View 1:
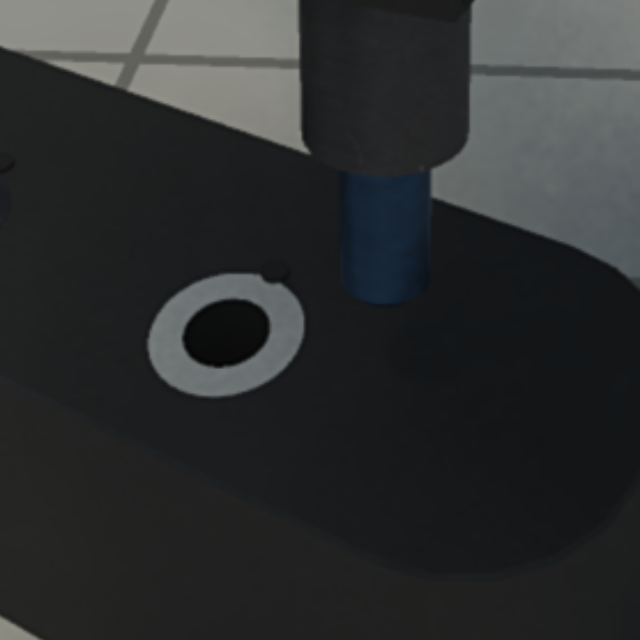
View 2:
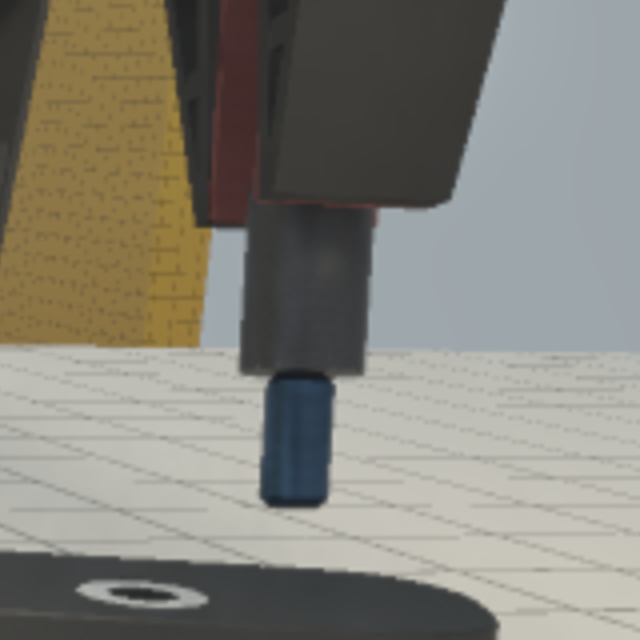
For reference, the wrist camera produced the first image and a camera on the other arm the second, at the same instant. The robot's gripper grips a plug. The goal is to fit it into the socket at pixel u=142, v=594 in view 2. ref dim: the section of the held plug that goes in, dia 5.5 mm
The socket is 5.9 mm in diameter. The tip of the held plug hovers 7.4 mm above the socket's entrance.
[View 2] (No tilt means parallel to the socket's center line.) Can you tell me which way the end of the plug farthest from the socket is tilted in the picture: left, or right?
Left

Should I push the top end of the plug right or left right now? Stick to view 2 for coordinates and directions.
Right

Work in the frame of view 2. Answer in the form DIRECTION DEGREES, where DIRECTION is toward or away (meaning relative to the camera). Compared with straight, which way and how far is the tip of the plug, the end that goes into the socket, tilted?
toward 11

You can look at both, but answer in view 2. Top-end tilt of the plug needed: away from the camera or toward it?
The top end needs tilting 11° toward the camera.

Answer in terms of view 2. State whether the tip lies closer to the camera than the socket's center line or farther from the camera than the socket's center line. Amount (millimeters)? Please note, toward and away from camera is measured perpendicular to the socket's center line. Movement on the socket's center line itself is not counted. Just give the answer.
4.4 mm farther

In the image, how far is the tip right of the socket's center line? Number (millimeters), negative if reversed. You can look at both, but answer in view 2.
11.0
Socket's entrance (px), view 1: [226, 332]
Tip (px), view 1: [385, 287]
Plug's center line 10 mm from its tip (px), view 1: [385, 145]
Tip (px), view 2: [292, 508]
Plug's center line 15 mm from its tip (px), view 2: [303, 324]
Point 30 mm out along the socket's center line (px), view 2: [182, 222]
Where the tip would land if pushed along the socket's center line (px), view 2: [282, 597]
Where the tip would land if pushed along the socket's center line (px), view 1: [395, 370]

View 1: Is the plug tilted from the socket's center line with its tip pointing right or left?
Left

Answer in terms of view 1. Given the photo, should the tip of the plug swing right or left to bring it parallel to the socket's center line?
Right
